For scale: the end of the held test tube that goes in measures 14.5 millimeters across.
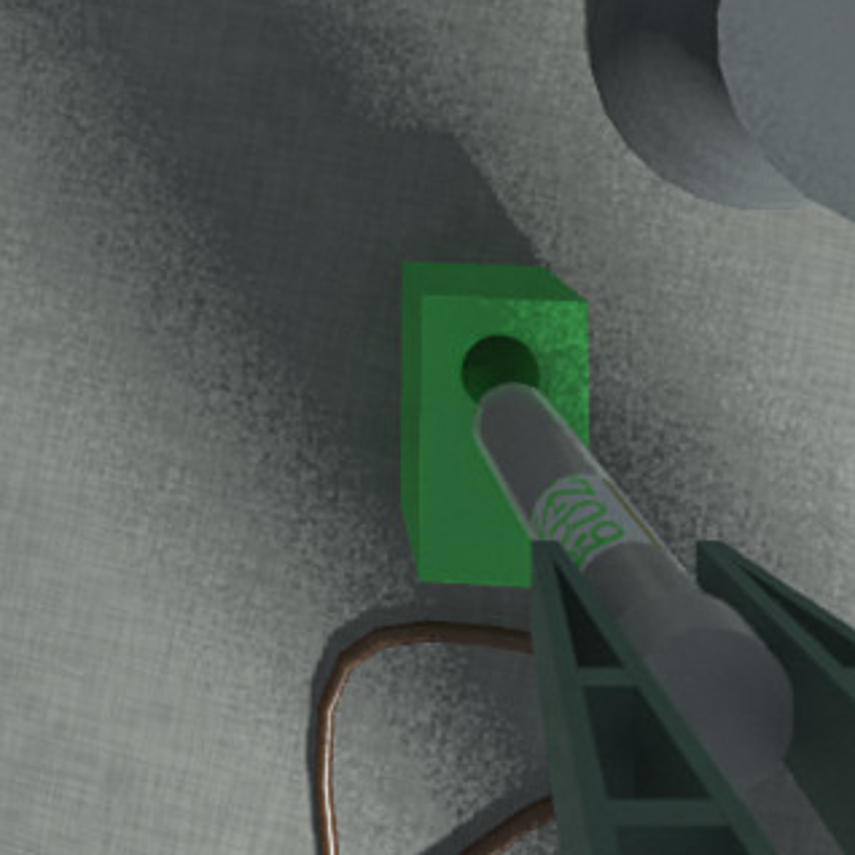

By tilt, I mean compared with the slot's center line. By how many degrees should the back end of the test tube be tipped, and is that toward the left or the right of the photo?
3.9°, toward the left.

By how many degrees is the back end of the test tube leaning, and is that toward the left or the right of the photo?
3.9°, toward the right.

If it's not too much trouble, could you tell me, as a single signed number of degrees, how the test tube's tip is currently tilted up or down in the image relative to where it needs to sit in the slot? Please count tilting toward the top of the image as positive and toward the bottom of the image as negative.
+3.2°

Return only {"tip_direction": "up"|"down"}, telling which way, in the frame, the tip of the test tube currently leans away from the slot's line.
{"tip_direction": "up"}

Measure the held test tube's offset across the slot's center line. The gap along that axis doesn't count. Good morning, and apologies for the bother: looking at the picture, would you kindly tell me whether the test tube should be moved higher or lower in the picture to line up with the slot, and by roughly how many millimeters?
Higher, by 2.6 mm

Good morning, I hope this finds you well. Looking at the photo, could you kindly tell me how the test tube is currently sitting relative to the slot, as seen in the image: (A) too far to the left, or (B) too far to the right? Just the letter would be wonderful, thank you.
A
